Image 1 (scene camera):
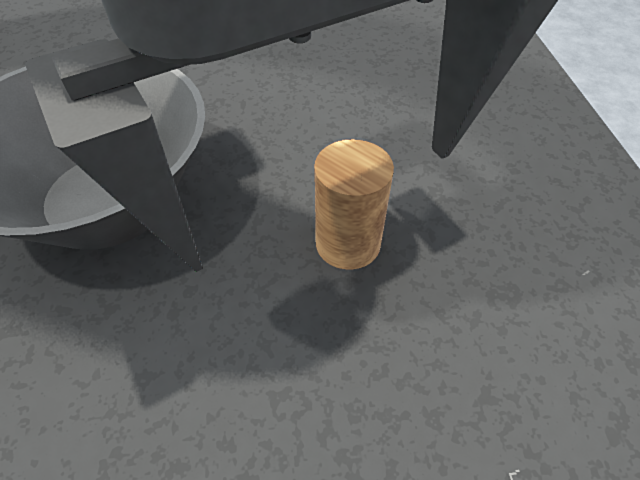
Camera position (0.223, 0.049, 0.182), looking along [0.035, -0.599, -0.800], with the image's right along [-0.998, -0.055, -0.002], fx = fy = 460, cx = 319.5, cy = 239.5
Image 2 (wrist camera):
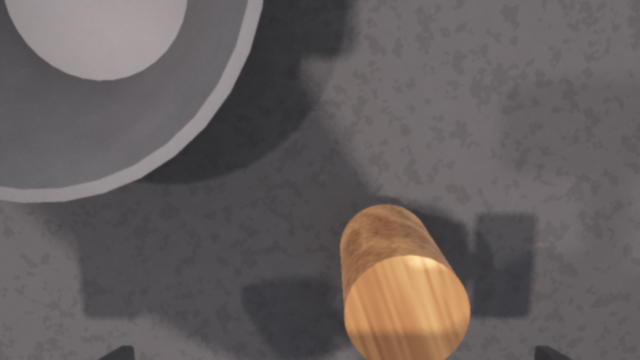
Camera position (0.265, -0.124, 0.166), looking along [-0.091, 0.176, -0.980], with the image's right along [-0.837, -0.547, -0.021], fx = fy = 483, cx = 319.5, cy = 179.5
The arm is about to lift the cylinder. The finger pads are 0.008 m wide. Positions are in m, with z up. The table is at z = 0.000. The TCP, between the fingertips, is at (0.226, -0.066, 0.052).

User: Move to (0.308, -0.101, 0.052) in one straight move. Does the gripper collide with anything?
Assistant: No
